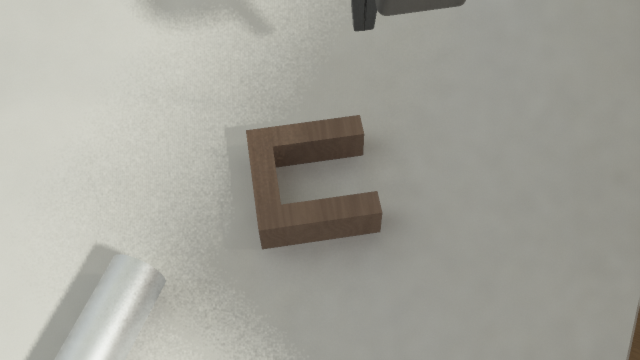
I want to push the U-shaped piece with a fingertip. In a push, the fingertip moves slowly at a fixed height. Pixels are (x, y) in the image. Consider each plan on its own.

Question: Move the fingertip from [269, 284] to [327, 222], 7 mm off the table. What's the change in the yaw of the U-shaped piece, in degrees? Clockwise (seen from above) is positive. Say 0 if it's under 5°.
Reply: -12

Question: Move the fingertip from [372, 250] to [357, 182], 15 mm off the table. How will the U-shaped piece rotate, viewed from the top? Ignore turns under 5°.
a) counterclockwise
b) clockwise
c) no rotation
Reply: a

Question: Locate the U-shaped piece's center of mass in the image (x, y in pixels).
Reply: [301, 181]

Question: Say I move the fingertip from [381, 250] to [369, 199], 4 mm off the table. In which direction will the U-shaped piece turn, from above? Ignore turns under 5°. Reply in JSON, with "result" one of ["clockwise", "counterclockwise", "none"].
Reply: {"result": "counterclockwise"}

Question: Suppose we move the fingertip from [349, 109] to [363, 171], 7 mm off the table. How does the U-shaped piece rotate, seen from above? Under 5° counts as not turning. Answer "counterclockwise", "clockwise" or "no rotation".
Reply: clockwise

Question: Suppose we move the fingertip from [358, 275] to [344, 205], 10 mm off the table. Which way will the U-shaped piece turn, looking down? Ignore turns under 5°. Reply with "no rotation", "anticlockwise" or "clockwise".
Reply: anticlockwise

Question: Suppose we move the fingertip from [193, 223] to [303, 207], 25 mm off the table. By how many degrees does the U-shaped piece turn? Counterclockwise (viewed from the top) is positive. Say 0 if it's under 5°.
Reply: 26

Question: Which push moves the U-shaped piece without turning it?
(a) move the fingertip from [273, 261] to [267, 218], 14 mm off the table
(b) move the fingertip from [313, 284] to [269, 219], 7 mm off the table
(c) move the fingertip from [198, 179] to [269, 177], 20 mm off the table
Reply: (c)
